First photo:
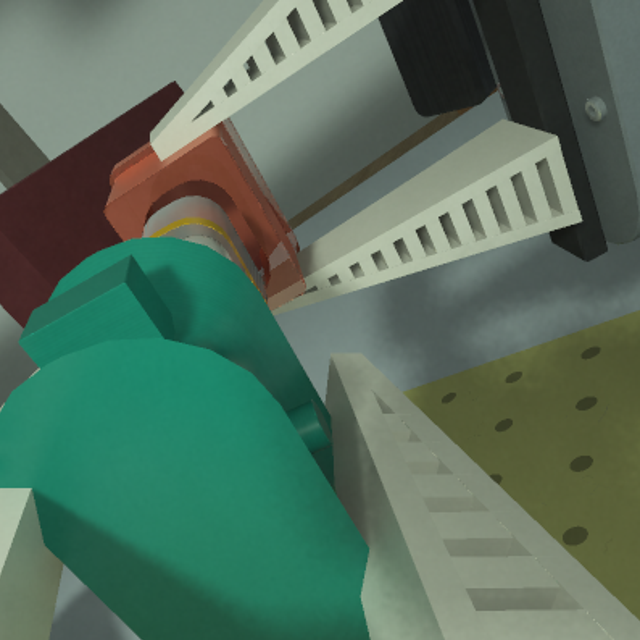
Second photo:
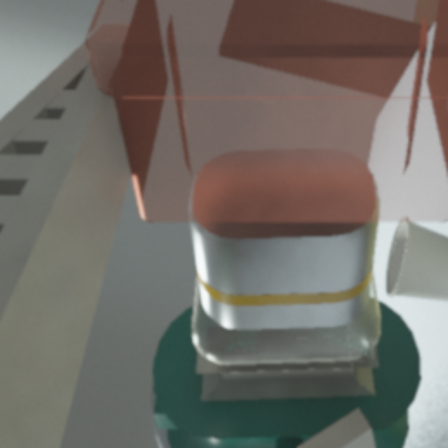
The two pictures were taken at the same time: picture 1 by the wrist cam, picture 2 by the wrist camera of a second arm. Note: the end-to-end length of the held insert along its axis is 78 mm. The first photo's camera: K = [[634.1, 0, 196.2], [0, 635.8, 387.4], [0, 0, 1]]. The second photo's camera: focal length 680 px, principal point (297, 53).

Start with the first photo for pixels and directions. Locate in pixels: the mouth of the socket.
(208, 252)
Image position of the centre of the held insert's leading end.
(204, 264)
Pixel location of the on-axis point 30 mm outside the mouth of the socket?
(211, 312)
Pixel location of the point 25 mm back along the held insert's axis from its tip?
(206, 320)
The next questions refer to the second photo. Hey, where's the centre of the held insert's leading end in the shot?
(284, 190)
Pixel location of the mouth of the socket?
(297, 140)
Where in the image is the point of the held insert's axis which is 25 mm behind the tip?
(286, 280)
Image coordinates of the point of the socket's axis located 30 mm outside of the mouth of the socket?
(297, 258)
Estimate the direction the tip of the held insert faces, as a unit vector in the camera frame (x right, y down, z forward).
[0.00, -0.78, -0.63]
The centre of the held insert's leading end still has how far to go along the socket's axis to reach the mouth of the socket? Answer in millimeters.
11 mm
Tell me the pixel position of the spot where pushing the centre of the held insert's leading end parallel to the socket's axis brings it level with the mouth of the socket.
(283, 140)
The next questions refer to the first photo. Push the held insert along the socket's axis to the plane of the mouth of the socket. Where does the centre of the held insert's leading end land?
(204, 244)
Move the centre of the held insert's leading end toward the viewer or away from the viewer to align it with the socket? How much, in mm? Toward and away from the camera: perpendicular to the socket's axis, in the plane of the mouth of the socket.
2 mm away
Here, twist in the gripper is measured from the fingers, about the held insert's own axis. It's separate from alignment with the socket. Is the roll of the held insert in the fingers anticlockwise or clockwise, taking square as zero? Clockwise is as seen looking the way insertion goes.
Anticlockwise
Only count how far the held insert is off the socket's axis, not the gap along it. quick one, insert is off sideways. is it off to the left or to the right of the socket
to the left
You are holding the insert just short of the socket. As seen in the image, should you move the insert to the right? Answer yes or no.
Yes
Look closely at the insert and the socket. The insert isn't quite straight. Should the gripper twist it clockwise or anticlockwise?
anticlockwise
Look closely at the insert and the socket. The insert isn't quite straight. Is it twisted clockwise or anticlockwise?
clockwise
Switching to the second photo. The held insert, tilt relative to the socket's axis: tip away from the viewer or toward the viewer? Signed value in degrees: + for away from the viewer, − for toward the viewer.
0
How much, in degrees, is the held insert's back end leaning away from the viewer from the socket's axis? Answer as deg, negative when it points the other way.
0
